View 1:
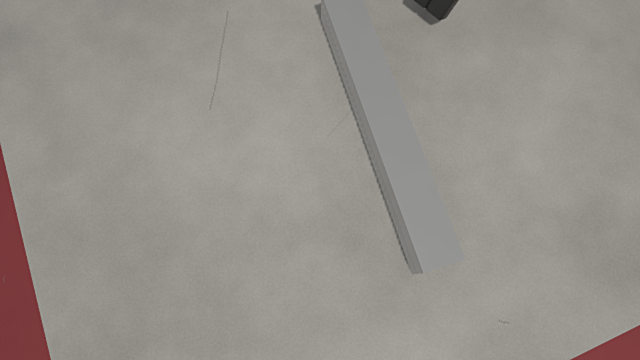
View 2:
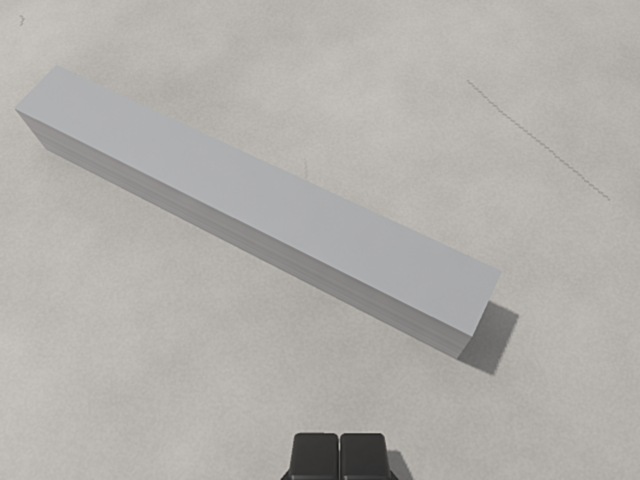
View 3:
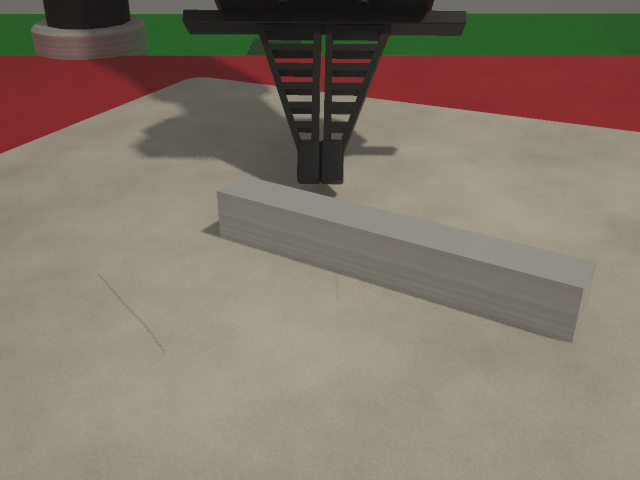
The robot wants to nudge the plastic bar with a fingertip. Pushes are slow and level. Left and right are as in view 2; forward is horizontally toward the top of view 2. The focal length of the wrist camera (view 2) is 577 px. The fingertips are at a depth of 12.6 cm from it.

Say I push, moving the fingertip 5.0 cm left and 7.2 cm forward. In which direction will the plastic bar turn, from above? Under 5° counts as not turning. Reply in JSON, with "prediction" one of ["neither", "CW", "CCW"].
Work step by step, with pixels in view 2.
The push goes from (339, 451) to (155, 175).
In view 2, it goes mostly up.
The center of mass is at (242, 201). Projected to the push's height, it's at (243, 205).
The push's line passes left of the center of mass.
Pushing up, left of the center of mass, turns it clockwise.
Answer: {"prediction": "CW"}

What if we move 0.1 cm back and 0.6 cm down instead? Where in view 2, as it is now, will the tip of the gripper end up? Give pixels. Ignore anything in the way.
(339, 459)

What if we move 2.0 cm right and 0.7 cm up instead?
(433, 448)
